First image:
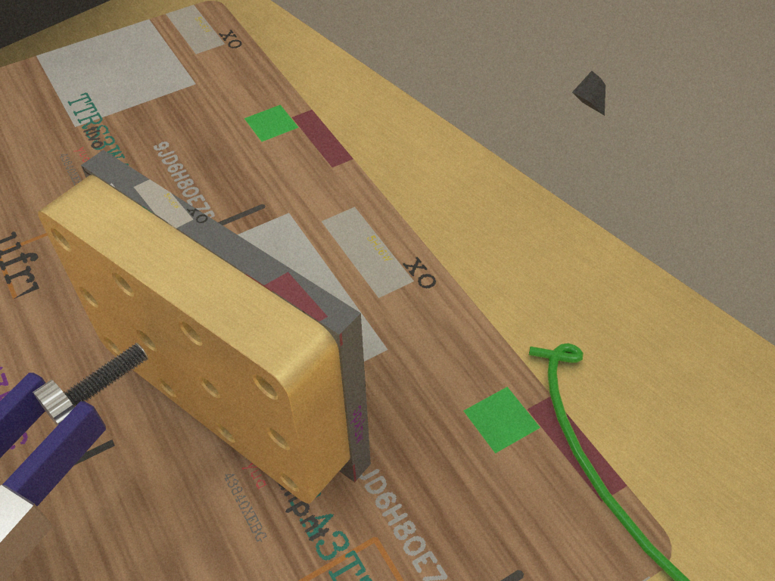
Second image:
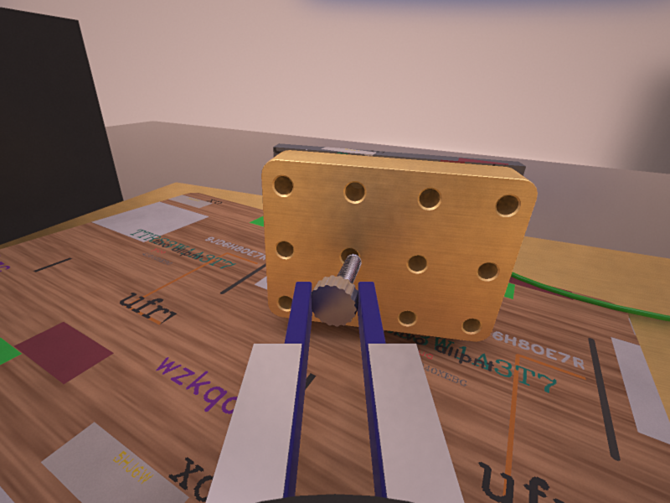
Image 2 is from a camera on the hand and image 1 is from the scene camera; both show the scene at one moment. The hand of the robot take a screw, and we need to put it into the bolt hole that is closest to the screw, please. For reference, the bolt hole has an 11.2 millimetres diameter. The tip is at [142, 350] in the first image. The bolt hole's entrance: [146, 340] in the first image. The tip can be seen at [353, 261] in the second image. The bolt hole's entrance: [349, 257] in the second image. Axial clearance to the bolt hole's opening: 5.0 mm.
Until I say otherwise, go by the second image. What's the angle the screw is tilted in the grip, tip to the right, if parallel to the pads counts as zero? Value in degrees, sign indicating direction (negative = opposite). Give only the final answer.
+16
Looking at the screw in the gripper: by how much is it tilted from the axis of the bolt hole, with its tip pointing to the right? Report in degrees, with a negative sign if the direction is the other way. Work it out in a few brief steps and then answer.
Tip at [353, 261]
30 mm back along its center line: [341, 287]
If it were straight, that would be at [349, 288]
The difference has a component of 7.8 px to the left
At about 1.9 px/mm, that's 7.8 / 1.9 = 4.1 mm
Its back end leans asin(4.1 / 30) = 8° that way, so its tip points to the right
=> +8
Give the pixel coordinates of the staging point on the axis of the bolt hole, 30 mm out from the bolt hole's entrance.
[344, 282]
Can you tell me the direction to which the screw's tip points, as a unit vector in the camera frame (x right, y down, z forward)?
[0.27, -0.43, 0.86]
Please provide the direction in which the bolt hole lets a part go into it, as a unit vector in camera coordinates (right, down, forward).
[0.13, -0.45, 0.88]
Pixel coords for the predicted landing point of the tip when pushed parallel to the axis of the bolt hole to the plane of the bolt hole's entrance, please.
[354, 257]
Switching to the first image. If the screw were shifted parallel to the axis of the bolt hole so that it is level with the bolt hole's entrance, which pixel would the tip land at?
[150, 343]
